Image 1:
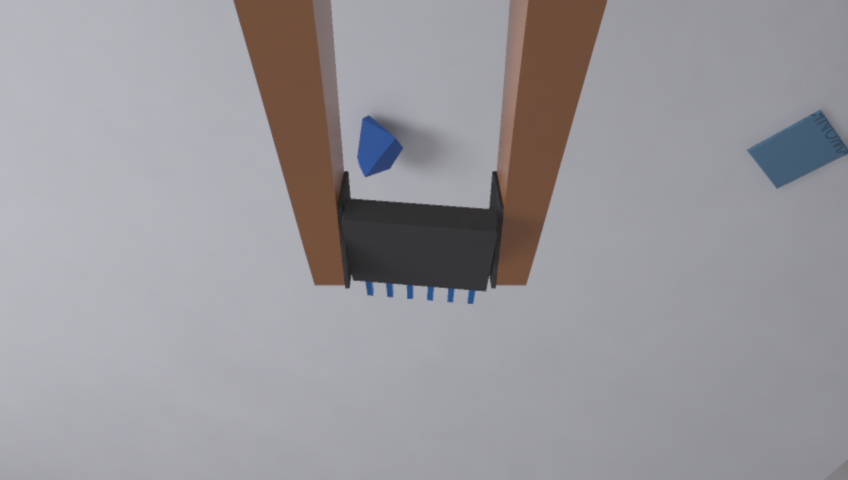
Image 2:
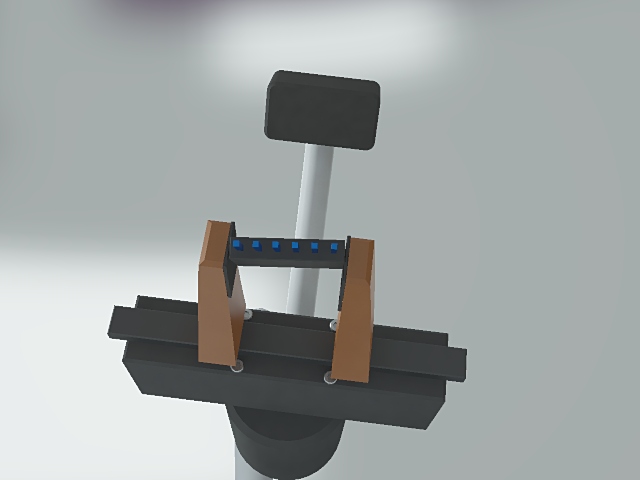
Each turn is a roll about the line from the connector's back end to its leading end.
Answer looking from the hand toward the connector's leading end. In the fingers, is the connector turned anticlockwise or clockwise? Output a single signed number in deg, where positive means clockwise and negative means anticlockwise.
5
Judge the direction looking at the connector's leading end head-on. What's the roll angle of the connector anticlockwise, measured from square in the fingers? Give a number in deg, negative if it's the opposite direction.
5
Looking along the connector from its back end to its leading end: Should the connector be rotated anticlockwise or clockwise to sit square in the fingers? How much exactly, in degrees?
5 degrees anticlockwise
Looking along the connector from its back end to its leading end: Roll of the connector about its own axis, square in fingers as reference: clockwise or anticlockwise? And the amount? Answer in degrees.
5 degrees clockwise
